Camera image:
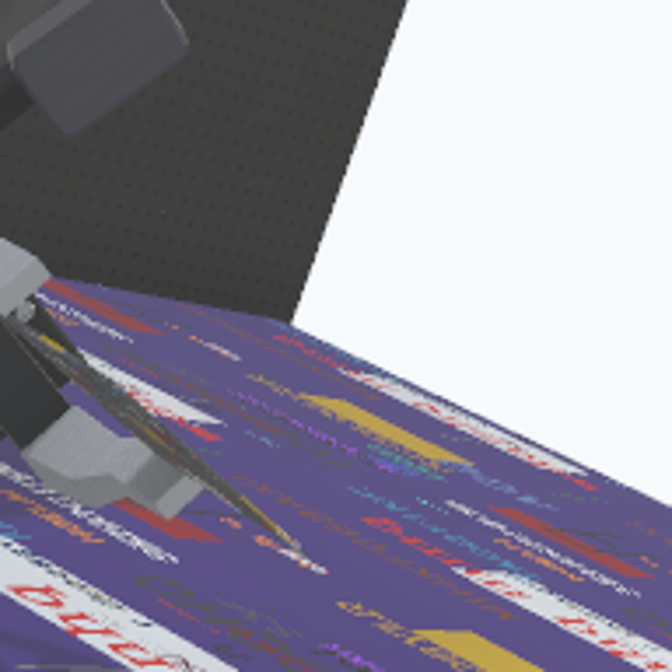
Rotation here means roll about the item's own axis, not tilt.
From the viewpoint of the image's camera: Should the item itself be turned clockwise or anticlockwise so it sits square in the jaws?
clockwise
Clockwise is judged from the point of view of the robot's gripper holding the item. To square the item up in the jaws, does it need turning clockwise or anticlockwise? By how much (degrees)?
9° anticlockwise
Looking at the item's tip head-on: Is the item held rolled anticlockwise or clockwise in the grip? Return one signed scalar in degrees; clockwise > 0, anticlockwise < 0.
-9
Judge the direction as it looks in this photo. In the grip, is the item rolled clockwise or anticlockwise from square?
anticlockwise
